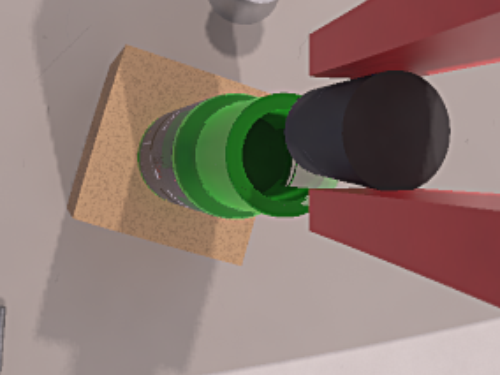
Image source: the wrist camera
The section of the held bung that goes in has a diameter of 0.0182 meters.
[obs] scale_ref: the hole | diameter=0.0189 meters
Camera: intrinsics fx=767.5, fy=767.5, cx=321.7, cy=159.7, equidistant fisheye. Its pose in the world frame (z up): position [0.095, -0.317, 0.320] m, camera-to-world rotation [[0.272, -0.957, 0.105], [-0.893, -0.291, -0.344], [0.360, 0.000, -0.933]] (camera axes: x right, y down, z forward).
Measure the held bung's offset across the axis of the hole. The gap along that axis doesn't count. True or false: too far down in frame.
False
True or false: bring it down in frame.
True
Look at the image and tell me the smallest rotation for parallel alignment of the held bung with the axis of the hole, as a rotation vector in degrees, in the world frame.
[-2, 1, 0]
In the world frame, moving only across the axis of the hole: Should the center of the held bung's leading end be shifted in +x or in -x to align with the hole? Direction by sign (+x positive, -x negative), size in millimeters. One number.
-5.4
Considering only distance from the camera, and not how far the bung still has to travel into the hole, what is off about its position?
It is too far from the camera
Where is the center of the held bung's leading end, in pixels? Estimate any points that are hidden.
x=326, y=131
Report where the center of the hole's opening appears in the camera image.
x=286, y=155
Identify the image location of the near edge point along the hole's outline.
x=242, y=158
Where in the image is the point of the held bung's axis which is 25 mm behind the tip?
x=386, y=131
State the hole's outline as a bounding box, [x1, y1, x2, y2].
[242, 108, 329, 201]
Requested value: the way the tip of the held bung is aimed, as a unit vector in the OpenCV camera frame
[-0.38, -0.03, 0.92]
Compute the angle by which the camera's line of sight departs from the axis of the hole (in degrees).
18 degrees
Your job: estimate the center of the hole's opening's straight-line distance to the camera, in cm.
15.6 cm
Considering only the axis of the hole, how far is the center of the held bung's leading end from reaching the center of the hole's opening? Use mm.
12.1 mm
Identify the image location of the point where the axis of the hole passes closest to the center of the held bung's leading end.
x=307, y=154
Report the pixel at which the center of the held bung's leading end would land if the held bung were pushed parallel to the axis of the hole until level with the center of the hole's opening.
x=304, y=133
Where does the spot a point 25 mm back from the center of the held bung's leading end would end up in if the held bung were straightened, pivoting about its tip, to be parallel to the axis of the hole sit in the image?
x=383, y=126
